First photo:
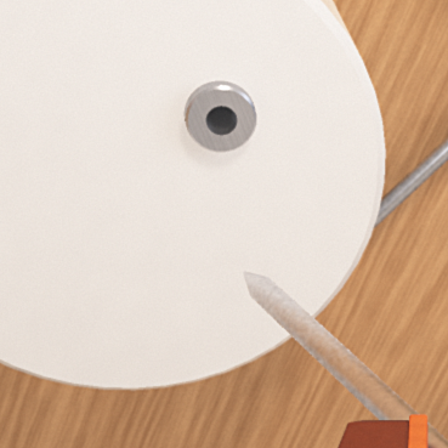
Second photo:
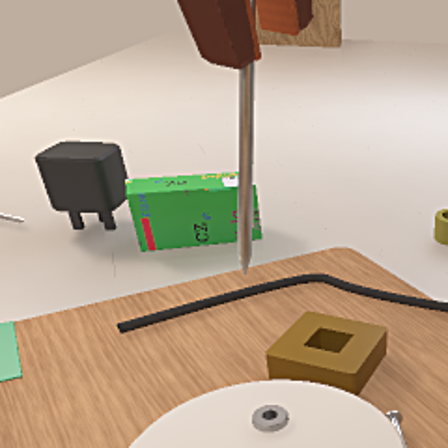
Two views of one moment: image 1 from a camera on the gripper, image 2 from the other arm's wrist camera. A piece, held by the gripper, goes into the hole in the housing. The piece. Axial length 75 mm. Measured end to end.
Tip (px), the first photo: (244, 273)
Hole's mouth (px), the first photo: (221, 120)
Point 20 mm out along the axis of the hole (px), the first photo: (234, 172)
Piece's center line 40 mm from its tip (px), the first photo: (383, 402)
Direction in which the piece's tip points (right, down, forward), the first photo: [-0.53, -0.47, 0.71]
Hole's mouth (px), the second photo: (269, 414)
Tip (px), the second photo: (244, 274)
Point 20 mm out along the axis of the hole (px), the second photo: (262, 365)
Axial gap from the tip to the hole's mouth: 50.9 mm
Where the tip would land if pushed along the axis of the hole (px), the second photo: (266, 418)
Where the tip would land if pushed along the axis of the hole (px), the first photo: (209, 121)
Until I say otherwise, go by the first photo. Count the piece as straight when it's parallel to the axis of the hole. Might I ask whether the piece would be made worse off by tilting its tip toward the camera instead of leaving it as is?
No
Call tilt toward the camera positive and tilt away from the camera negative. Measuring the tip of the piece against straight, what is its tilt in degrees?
-2°
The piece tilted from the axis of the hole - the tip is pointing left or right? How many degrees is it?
Left, 18 degrees
